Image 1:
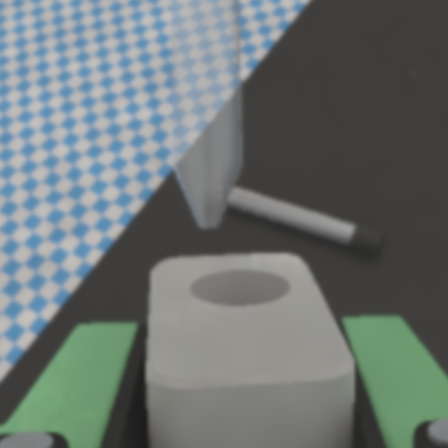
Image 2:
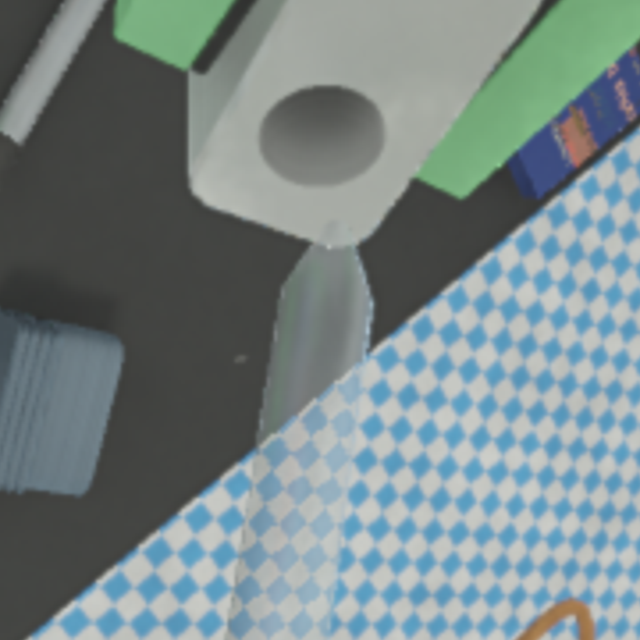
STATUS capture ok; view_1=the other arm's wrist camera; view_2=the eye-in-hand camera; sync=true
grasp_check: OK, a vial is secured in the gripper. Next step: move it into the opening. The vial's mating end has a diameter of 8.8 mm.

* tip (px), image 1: [208, 227]
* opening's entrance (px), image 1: [240, 286]
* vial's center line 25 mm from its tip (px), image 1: [205, 36]
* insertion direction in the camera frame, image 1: [0.01, 0.97, 0.23]
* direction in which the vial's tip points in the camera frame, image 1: [0.03, 0.99, -0.15]
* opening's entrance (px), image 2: [322, 138]
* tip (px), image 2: [337, 225]
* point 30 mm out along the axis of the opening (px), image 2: [348, 371]
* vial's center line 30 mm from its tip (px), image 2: [294, 522]
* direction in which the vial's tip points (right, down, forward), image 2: [0.14, -0.93, 0.35]
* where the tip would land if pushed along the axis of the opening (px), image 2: [332, 181]
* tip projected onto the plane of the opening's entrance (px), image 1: [209, 275]

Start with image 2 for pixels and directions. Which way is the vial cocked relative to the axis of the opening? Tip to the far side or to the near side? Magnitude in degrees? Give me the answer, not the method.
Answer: near side, 18°

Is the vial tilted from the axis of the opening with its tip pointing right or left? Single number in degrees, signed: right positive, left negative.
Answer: 13

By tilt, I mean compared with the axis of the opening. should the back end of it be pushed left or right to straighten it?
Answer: right

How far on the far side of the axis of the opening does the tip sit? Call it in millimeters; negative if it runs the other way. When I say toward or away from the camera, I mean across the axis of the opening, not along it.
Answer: 5.6

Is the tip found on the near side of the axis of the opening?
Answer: no

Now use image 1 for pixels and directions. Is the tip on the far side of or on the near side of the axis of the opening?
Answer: far side

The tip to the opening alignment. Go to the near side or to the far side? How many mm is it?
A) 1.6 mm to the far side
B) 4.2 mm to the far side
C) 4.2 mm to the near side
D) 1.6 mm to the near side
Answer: C
